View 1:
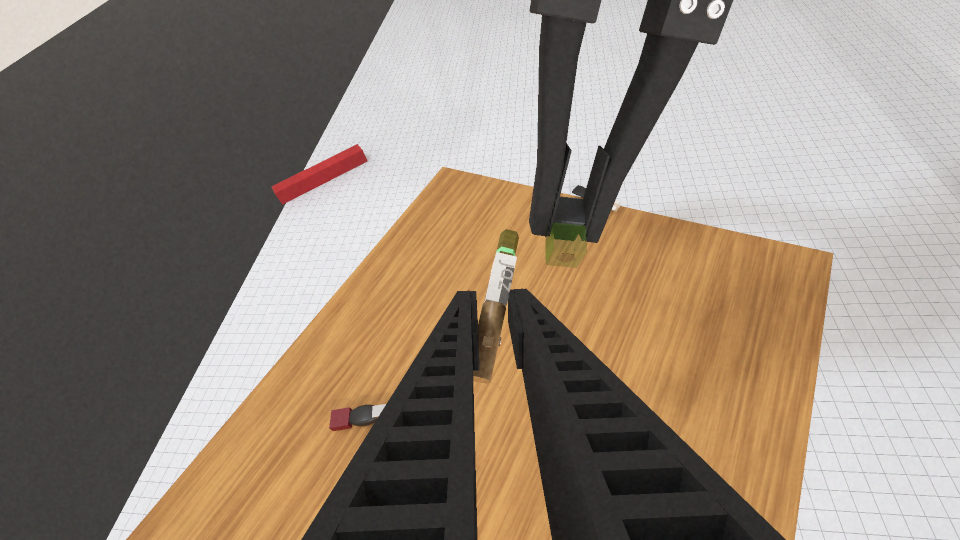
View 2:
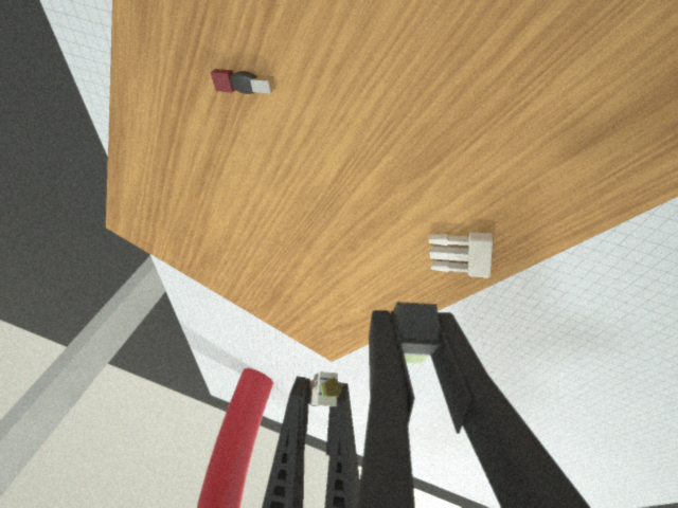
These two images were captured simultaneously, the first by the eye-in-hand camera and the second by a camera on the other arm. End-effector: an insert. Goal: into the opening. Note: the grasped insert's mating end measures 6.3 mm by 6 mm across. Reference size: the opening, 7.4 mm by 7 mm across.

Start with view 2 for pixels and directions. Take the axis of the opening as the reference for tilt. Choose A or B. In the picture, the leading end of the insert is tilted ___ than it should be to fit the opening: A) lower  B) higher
A
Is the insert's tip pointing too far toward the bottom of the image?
Yes
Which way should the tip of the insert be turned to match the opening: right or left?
Left
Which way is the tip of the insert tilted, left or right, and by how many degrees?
Right, 9 degrees
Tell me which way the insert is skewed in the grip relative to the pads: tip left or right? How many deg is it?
15° right
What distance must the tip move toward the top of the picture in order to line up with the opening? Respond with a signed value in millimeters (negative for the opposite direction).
14.1
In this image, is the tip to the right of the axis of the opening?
no
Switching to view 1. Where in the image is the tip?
(510, 233)
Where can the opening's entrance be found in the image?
(565, 258)
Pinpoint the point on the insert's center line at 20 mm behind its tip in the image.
(498, 289)
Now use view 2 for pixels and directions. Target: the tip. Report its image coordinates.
(333, 387)
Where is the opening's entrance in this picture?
(402, 344)
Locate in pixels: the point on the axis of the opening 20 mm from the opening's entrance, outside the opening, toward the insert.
(392, 358)
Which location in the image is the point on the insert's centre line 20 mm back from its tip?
(323, 389)
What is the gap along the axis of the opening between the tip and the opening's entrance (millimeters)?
1.2
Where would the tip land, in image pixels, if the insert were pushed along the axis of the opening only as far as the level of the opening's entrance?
(333, 386)
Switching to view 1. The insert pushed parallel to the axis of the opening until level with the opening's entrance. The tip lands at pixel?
(510, 230)
